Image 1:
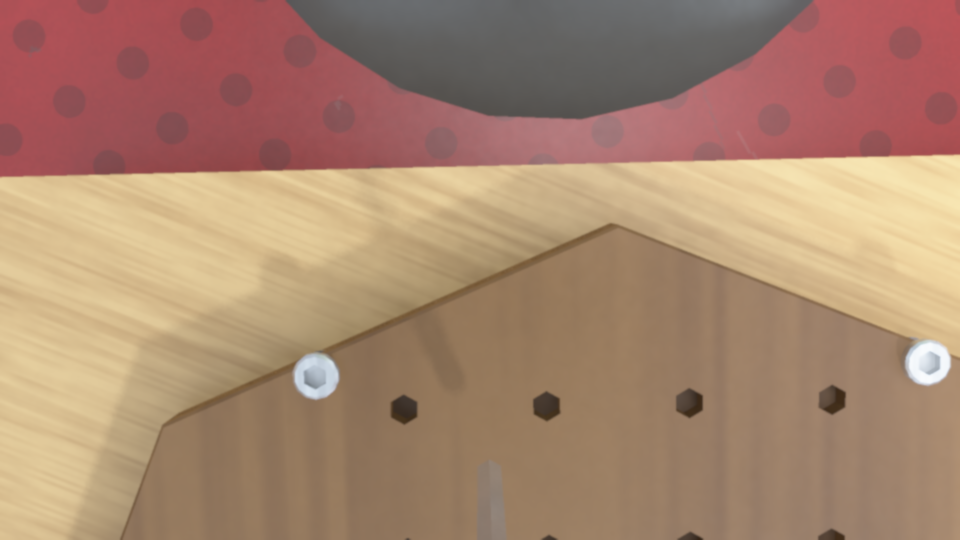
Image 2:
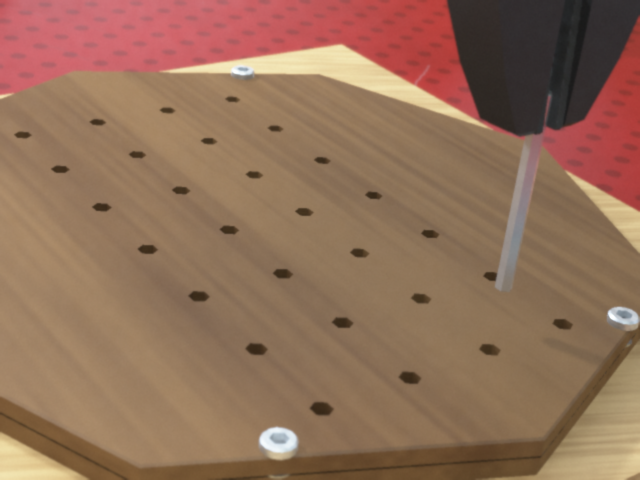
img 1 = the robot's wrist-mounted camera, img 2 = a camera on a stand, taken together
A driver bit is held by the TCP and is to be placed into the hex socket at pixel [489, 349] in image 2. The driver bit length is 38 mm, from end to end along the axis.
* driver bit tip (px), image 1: (489, 472)
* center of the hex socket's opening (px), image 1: (546, 406)
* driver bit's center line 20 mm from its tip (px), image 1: (491, 529)
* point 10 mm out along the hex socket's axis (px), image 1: (552, 425)
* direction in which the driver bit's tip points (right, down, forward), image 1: [0.00, -0.08, 1.00]
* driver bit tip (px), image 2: (503, 288)
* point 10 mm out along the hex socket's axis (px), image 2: (500, 300)
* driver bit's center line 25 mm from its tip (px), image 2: (529, 160)
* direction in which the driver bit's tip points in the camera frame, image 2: [-0.11, 0.87, 0.48]
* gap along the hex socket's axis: 6.9 mm
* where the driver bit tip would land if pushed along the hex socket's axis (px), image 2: (496, 321)
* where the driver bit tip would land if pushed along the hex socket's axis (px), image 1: (488, 456)
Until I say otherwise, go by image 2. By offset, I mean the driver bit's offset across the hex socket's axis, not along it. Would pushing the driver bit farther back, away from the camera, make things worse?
Yes
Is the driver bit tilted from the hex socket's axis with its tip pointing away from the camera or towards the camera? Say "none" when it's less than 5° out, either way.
none
